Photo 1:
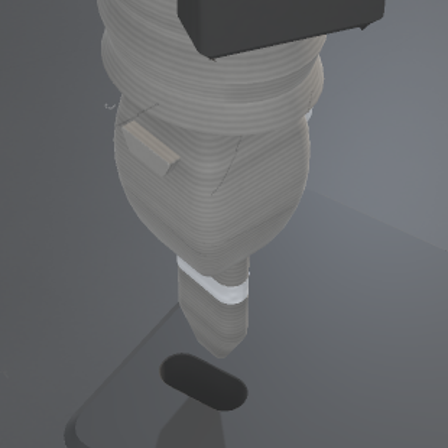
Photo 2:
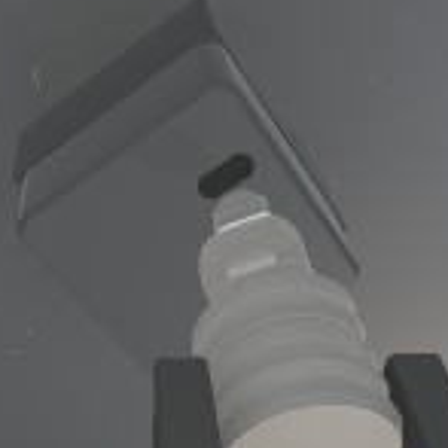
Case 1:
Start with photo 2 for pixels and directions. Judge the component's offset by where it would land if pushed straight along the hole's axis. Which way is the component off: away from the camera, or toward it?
away
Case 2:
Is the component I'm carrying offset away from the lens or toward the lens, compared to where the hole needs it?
It's offset away from the lens.
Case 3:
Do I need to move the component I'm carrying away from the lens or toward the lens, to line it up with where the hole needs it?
I need to move it toward the lens.
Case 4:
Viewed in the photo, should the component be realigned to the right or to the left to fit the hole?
Left
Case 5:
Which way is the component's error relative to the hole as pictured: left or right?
Right
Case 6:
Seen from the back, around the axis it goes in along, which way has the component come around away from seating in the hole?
Clockwise
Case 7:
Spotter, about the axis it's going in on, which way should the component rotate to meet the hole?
Counterclockwise
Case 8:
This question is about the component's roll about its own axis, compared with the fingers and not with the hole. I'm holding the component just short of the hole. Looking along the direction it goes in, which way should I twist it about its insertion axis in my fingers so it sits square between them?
Clockwise
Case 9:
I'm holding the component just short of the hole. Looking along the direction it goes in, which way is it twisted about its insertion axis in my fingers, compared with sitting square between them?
Counterclockwise
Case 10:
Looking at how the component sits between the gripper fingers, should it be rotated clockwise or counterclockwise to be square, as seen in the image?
Clockwise
